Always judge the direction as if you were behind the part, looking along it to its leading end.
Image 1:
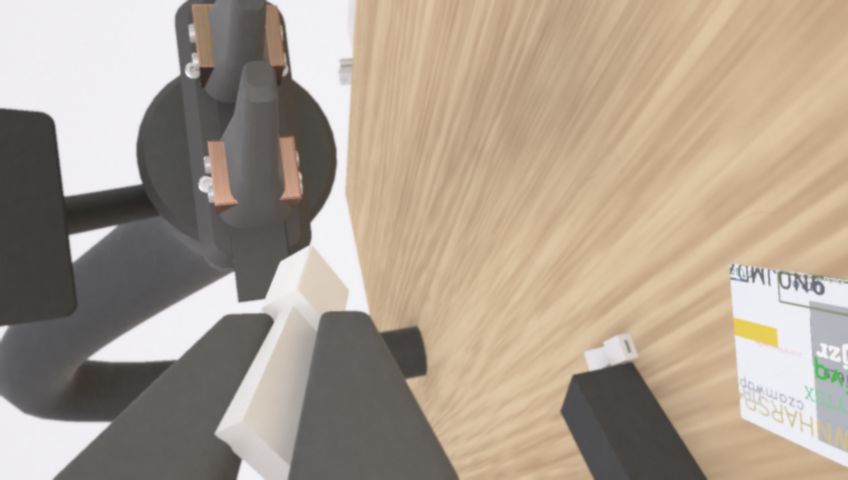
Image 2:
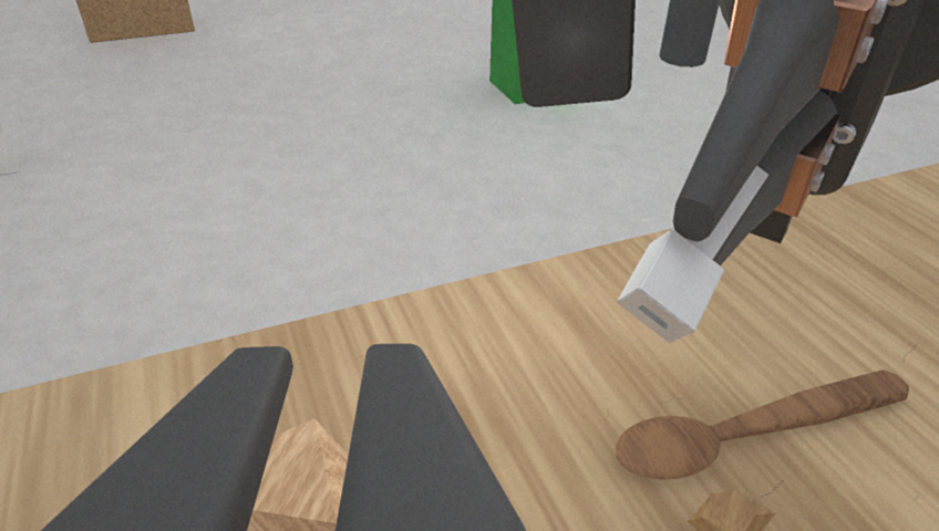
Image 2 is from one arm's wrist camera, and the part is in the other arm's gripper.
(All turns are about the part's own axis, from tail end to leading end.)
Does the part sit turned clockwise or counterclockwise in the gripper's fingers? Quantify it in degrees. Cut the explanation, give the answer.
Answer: counterclockwise, 31°
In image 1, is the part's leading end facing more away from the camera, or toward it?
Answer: away
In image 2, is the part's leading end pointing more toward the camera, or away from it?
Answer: toward
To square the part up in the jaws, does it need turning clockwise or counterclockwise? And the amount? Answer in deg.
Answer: clockwise, 31°
